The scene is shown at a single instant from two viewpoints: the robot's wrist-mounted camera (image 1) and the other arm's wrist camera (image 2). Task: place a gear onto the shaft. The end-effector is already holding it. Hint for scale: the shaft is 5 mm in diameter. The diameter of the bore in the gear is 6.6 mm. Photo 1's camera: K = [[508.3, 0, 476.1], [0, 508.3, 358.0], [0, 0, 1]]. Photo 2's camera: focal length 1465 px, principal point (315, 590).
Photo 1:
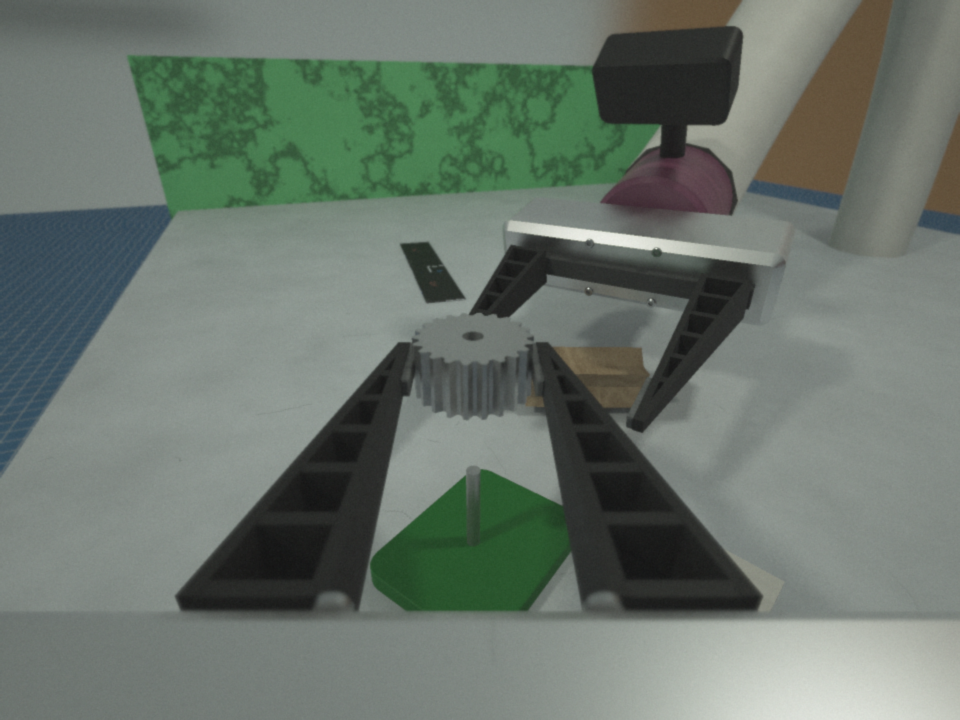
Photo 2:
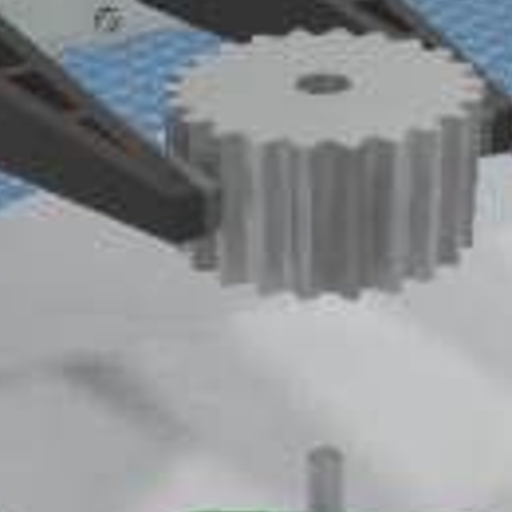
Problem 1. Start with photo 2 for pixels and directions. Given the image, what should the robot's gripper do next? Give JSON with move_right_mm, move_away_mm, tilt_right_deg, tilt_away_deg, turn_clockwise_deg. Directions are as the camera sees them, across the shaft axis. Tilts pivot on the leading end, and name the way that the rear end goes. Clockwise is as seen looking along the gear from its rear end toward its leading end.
{"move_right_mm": 0.0, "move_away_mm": 0.0, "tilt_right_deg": 0, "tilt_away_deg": 0, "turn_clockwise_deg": 0}
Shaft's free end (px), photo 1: (473, 470)
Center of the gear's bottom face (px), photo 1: (473, 387)
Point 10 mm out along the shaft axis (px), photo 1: (473, 446)
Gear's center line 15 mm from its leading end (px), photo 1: (473, 344)
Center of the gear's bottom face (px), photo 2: (323, 229)
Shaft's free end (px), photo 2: (325, 457)
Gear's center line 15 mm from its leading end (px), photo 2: (323, 107)
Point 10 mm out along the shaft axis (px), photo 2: (325, 393)
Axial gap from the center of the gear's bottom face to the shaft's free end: 33.1 mm
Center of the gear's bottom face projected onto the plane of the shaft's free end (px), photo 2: (325, 456)
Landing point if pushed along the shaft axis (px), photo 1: (473, 470)
